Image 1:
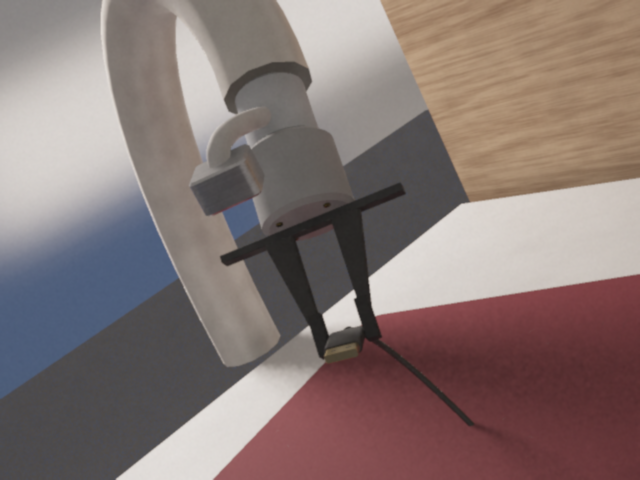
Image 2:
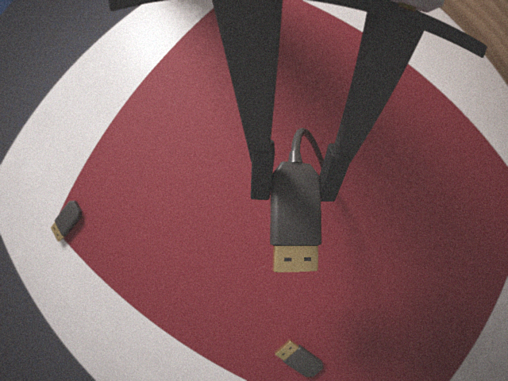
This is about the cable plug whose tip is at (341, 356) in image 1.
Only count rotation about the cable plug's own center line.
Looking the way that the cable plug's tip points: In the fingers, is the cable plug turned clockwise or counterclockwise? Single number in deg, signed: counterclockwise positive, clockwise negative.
6.8
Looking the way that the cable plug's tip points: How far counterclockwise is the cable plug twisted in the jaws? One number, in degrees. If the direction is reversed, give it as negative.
6.8
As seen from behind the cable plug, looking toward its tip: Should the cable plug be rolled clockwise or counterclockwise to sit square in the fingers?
clockwise
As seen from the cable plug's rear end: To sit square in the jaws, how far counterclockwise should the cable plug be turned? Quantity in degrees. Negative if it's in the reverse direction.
-6.8
